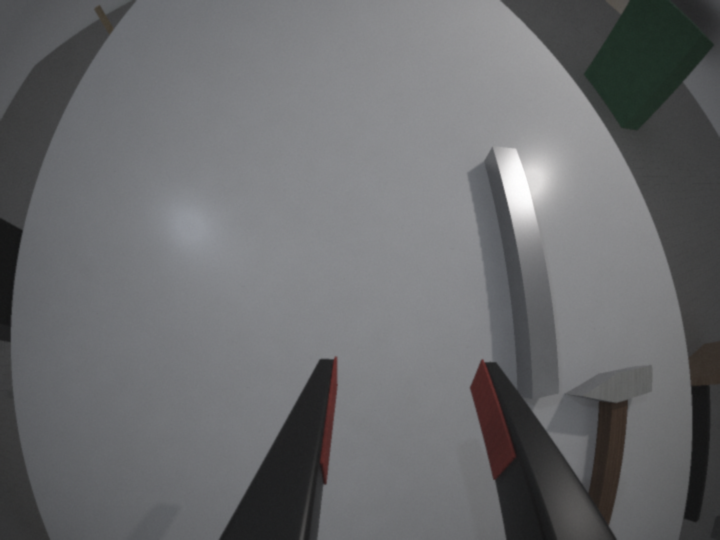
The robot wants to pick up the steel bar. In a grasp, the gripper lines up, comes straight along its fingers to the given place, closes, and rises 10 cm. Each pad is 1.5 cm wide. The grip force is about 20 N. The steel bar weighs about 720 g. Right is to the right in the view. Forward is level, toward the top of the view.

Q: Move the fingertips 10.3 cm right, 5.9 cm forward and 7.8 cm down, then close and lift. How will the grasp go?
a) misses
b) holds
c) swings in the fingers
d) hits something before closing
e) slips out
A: b

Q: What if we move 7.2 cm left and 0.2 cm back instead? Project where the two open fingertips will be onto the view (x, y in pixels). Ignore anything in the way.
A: (157, 362) and (269, 382)

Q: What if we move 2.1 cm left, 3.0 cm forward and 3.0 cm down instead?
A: (297, 300) and (404, 306)
